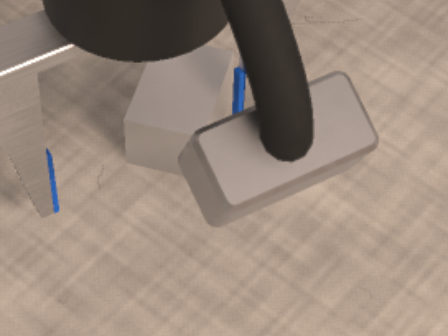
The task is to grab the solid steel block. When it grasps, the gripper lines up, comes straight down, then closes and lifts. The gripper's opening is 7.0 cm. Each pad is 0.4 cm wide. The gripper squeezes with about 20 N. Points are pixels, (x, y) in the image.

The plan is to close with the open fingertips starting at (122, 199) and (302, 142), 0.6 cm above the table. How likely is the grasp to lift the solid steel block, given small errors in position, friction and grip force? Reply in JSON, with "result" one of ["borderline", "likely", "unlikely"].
{"result": "unlikely"}
